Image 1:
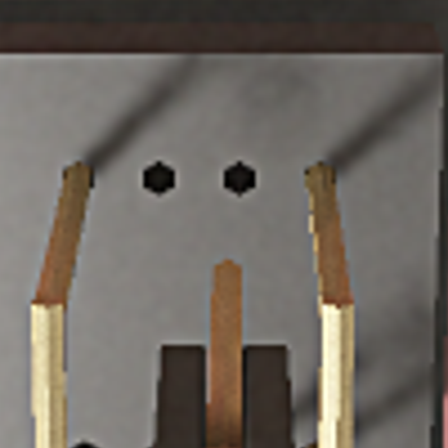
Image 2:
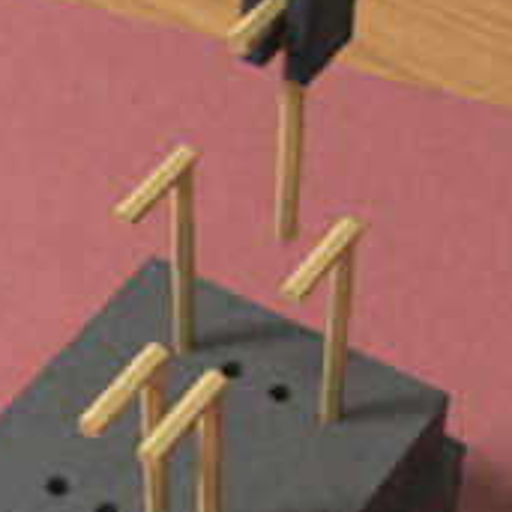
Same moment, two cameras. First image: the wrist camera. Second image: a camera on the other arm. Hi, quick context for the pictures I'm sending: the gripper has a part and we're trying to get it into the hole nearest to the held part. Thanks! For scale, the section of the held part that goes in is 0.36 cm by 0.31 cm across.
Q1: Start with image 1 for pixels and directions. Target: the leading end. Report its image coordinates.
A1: (227,273)
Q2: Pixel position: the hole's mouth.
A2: (239,178)
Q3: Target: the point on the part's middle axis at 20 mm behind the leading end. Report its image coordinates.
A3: (226,350)
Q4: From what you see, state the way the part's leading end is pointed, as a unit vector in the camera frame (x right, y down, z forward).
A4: [0.01, -0.27, 0.96]
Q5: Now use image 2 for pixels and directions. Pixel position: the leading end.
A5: (285,237)
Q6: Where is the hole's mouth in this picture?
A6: (281,392)
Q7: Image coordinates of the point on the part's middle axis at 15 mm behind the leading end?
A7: (289,161)
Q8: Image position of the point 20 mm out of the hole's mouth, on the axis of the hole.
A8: (285,309)
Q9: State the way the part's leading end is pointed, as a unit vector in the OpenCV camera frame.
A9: [-0.06, 0.58, 0.81]
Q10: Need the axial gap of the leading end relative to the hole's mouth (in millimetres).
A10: 33.8
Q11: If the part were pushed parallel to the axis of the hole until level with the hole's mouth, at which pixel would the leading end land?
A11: (279,383)
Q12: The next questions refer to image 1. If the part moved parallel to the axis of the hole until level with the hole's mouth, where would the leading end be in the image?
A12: (228,166)
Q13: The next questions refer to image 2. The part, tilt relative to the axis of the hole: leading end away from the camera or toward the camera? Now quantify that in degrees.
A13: 1 degree toward
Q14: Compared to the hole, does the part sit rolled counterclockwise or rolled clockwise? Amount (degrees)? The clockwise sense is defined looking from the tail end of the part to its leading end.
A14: Hard to tell from this view: probably between 14 degrees clockwise and 23 degrees counterclockwise. I'd look again from closer, or from another side.
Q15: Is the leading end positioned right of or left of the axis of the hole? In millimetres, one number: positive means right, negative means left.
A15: -0.4
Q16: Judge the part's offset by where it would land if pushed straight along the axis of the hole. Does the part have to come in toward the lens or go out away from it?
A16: in
